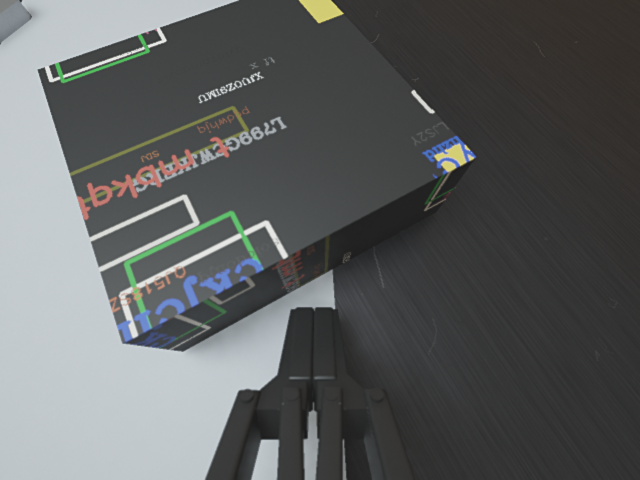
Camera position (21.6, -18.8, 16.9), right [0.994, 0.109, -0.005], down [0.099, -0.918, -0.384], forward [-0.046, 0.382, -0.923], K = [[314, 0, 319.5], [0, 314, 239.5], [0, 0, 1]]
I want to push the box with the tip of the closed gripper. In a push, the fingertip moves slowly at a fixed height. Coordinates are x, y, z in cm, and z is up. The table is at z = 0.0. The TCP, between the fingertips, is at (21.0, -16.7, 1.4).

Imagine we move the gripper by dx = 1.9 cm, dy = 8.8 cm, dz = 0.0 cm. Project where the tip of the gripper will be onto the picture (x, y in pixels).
(363, 172)

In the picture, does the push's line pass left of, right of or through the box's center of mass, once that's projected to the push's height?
Right of it

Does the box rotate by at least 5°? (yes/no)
yes
